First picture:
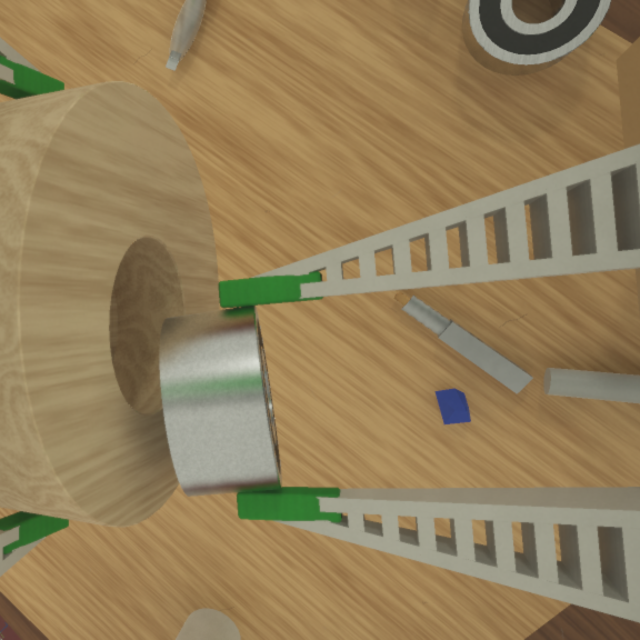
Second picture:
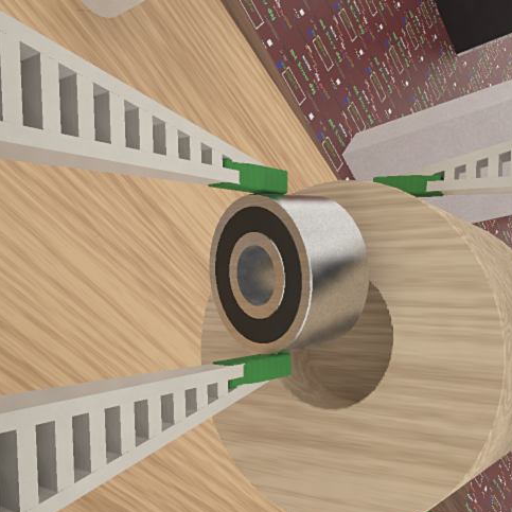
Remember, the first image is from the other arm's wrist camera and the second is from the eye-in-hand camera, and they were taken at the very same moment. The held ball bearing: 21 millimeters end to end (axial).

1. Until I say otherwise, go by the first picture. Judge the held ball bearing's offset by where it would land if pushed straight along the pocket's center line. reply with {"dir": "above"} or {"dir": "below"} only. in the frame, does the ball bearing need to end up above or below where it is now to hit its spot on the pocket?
{"dir": "above"}
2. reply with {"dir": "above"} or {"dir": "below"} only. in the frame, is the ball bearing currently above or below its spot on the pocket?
{"dir": "below"}
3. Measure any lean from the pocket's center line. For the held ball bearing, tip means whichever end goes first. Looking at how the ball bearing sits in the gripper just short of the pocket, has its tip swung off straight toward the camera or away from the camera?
Its tip has swung 13° toward the camera.
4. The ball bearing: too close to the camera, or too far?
Too far
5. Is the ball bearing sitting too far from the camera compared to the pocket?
Yes
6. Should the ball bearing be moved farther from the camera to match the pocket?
No
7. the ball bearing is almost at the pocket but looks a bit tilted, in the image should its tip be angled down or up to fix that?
its tip should be angled up.
